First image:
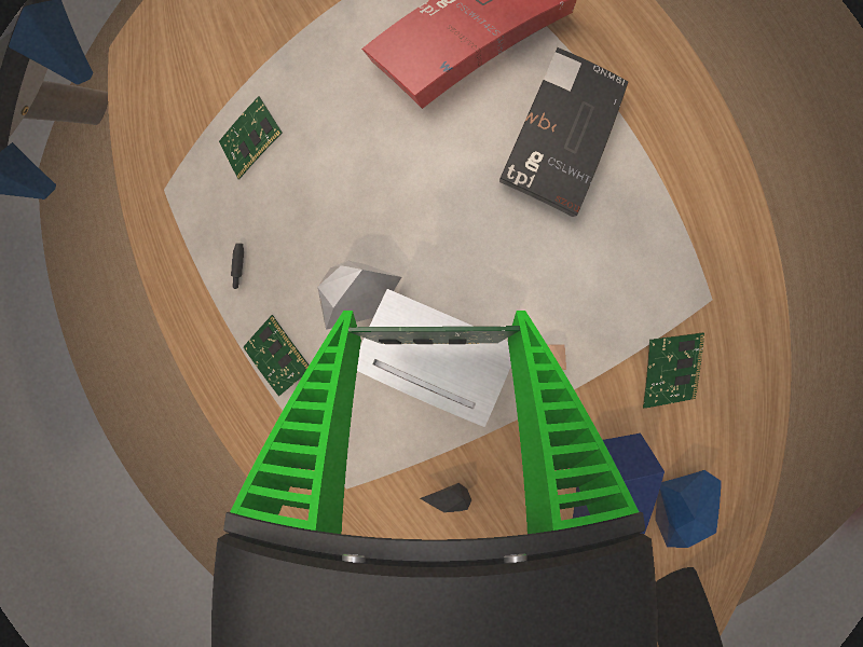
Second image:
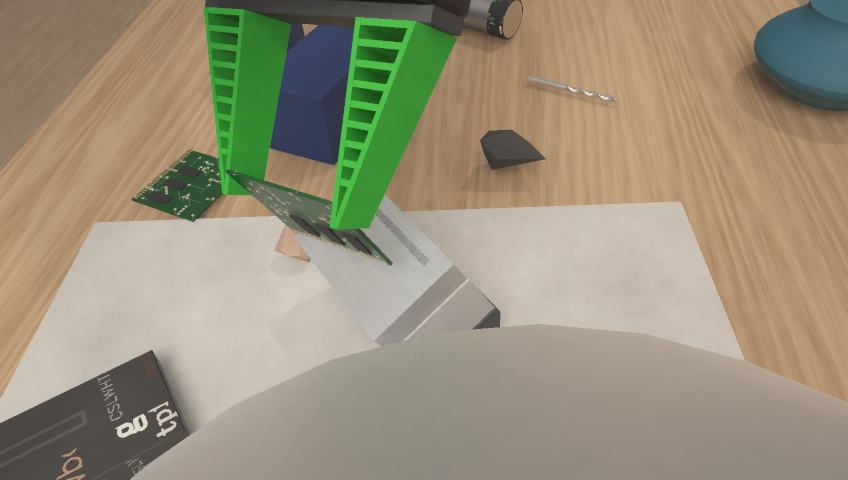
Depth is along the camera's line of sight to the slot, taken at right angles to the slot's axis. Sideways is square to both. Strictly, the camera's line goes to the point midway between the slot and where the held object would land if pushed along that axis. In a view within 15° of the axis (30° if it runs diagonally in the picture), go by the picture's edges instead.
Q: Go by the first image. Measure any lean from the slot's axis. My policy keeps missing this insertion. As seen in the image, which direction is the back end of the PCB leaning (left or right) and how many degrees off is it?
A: Left, 3 degrees
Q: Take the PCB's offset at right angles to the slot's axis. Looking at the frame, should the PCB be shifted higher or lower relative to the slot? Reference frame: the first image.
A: Lower
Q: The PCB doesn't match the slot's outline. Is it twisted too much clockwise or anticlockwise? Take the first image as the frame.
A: anticlockwise
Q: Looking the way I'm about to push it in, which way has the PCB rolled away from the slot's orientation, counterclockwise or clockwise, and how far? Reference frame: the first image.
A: Counterclockwise, 24°.
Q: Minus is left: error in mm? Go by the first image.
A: 7.6 mm
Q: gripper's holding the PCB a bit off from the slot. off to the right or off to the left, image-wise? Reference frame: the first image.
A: to the right
